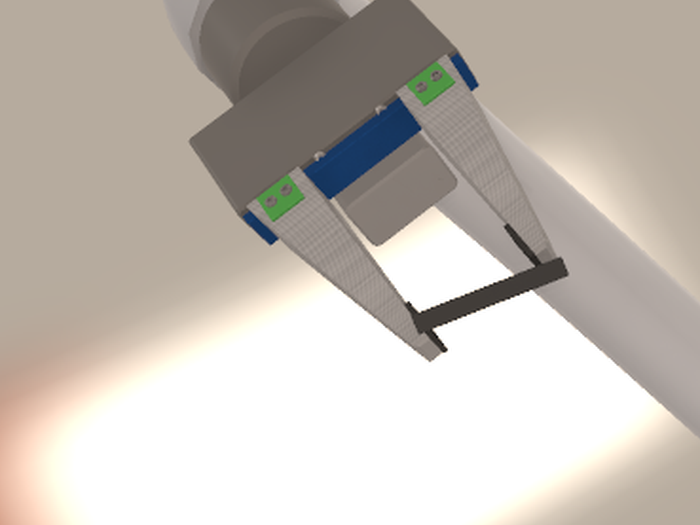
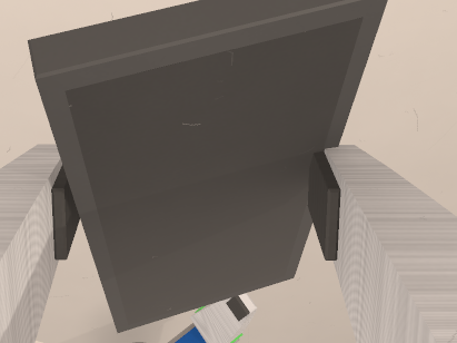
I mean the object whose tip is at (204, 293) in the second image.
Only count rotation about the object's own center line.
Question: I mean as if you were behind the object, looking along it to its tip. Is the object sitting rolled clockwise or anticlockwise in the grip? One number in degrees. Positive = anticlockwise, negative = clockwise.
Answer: 16.9

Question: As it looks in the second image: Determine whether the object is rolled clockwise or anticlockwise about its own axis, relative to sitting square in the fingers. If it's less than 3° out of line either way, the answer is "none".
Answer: Anticlockwise

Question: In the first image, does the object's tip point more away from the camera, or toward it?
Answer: Toward

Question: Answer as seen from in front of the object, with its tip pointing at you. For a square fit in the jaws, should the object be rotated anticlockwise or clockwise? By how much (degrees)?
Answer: Anticlockwise, 16.9°

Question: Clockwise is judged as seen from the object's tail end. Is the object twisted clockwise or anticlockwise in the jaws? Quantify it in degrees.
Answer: Anticlockwise, 16.9°
